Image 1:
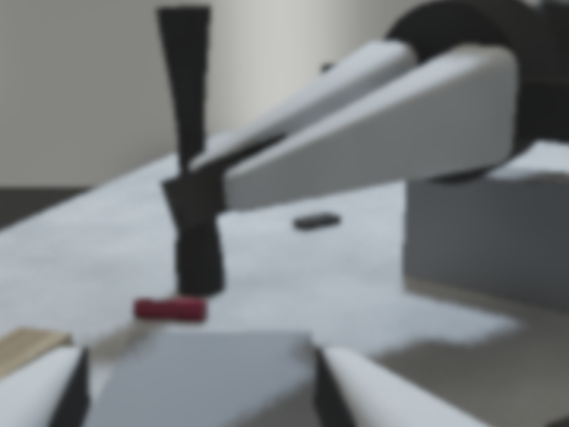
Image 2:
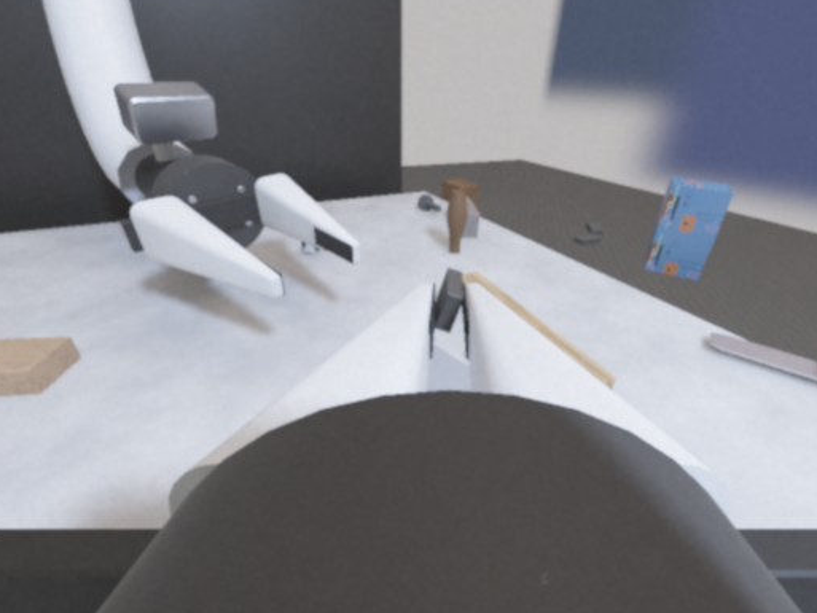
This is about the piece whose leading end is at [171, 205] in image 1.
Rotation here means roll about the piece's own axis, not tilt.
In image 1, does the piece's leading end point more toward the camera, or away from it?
Toward
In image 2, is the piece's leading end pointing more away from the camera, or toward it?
Away
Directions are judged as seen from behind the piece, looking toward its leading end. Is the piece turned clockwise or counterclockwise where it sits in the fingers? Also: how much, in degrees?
Clockwise, 20°
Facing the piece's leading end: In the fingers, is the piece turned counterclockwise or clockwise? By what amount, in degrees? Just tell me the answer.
Counterclockwise, 20°
